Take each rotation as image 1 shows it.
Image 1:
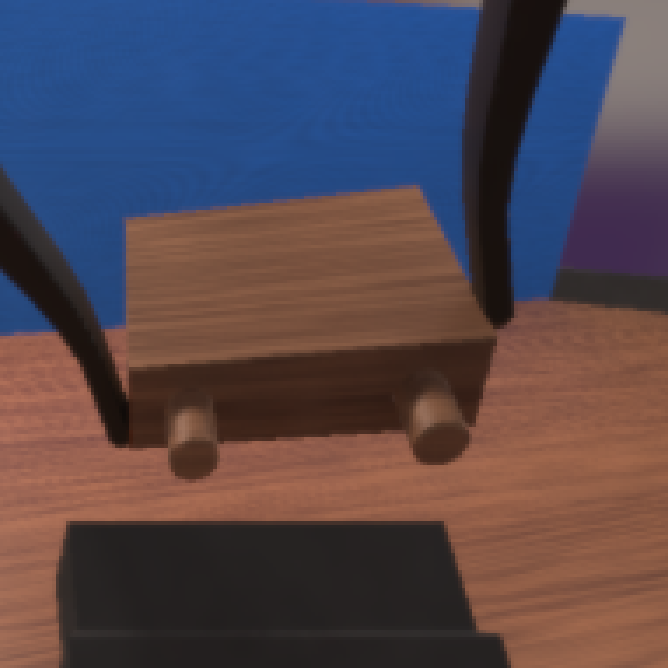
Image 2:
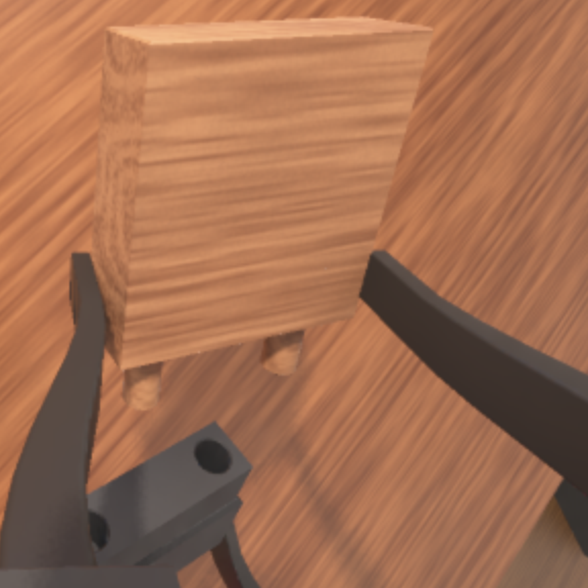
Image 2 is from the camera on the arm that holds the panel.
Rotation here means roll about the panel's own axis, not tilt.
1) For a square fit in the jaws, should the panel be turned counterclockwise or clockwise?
Counterclockwise
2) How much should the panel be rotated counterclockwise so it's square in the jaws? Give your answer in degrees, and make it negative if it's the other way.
16.5
